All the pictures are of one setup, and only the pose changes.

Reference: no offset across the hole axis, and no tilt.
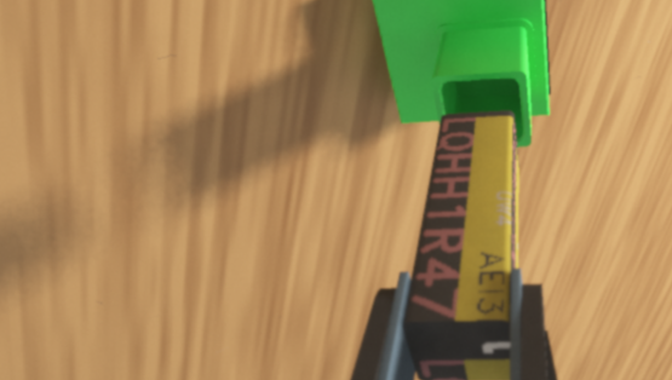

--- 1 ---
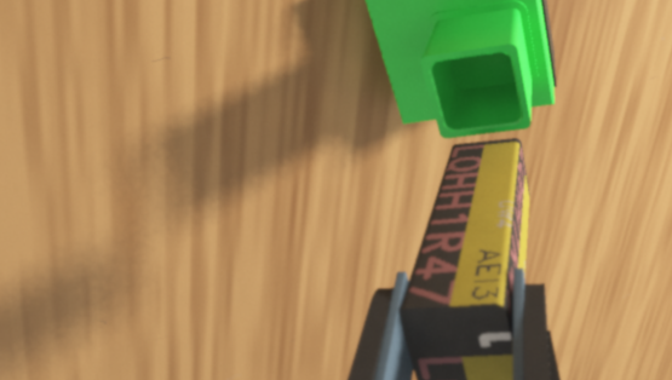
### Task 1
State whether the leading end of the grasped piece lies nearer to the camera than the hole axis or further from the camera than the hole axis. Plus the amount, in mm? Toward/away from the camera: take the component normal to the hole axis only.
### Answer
Further, 16.1 mm

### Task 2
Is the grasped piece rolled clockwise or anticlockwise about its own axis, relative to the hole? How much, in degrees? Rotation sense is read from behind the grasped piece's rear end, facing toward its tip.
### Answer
Clockwise, 1.1°

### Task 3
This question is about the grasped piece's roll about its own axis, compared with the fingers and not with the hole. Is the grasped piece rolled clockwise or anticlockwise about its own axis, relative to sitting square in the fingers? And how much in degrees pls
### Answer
Anticlockwise, 4.0°

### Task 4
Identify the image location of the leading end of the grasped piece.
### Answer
[491, 171]

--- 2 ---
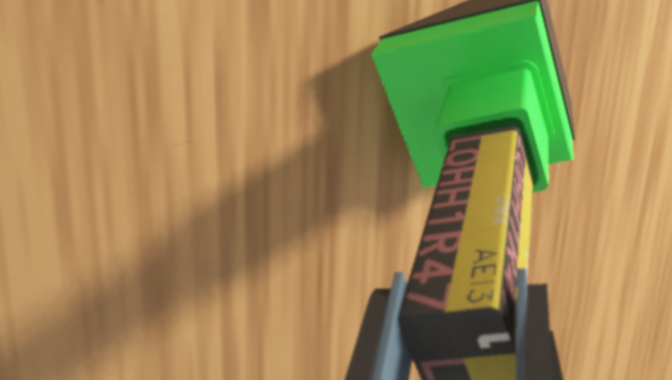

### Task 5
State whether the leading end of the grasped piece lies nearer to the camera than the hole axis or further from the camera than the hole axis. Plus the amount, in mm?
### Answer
Further, 0.3 mm

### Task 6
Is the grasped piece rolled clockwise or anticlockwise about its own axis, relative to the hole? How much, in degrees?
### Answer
Clockwise, 1.7°

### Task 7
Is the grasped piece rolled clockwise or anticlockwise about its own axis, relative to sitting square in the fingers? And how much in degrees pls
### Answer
Anticlockwise, 8.7°

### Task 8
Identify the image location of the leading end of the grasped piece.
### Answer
[491, 161]

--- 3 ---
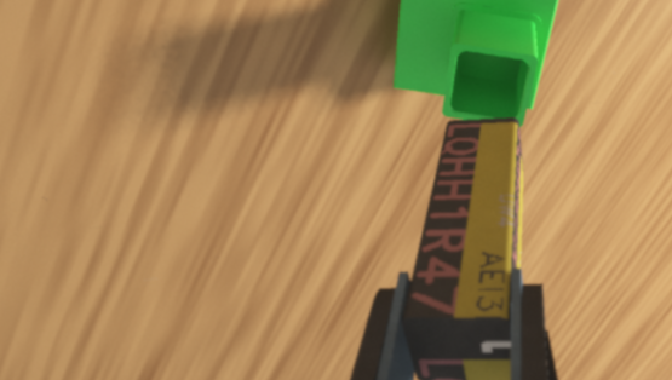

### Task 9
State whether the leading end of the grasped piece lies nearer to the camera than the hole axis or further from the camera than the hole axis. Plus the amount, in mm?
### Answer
Further, 2.0 mm

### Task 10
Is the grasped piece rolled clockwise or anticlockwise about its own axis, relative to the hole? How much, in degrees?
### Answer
Anticlockwise, 14.9°

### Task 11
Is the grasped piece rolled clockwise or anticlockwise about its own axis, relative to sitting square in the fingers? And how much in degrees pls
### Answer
0.0°

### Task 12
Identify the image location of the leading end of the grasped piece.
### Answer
[485, 148]

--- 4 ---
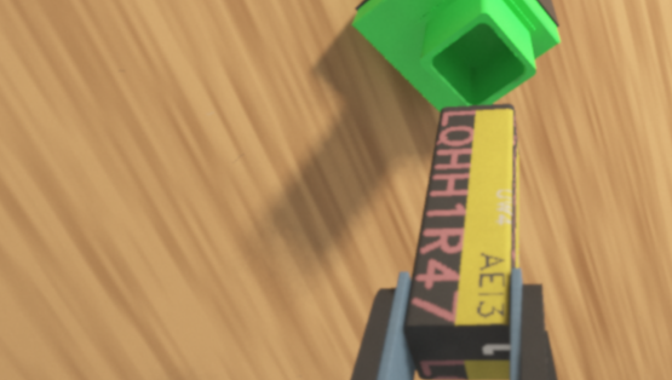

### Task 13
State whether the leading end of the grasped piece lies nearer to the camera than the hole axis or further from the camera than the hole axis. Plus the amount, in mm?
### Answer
Further, 3.4 mm

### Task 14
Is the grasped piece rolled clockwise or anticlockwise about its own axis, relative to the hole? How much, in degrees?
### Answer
Clockwise, 32.5°

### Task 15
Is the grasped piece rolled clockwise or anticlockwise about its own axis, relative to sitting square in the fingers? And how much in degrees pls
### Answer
Clockwise, 0.1°

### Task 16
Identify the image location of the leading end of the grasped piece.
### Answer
[480, 133]

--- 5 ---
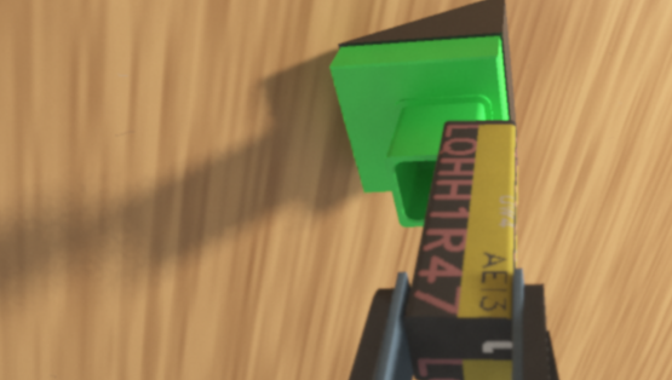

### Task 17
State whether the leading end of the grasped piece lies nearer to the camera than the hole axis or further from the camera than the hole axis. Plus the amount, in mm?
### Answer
Nearer, 15.7 mm

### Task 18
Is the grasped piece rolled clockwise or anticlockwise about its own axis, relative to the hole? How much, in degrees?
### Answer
Clockwise, 3.2°

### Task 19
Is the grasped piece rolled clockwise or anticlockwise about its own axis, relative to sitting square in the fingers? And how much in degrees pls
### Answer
Clockwise, 3.2°

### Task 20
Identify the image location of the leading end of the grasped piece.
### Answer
[481, 149]

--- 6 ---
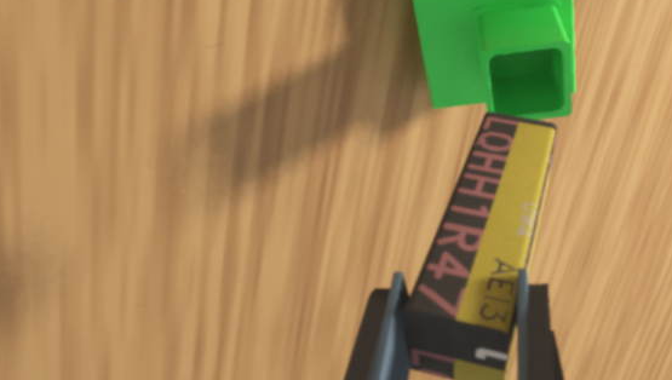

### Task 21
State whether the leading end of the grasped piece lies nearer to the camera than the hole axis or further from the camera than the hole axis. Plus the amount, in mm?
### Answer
Further, 2.0 mm

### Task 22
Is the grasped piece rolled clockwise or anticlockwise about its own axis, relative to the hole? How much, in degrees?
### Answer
Clockwise, 9.0°

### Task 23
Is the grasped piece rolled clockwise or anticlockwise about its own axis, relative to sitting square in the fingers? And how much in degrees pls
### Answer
Clockwise, 8.9°

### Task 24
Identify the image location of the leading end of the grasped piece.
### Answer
[517, 146]

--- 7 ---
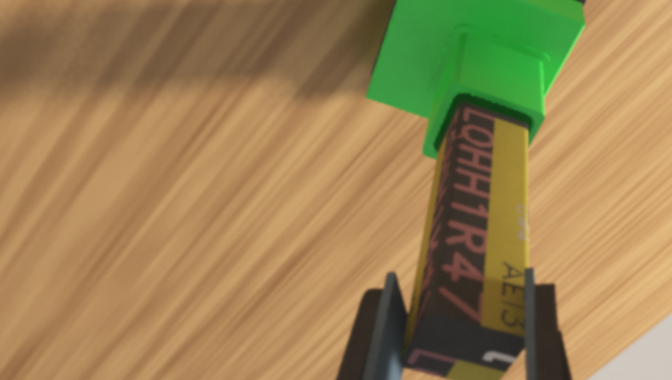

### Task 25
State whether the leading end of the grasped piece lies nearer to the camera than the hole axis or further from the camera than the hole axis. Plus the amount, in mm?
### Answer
Further, 0.4 mm

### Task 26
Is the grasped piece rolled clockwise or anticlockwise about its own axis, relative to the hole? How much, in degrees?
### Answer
0.0°

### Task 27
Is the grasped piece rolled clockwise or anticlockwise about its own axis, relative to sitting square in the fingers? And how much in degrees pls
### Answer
Clockwise, 27.3°

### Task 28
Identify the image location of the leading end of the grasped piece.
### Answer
[482, 138]
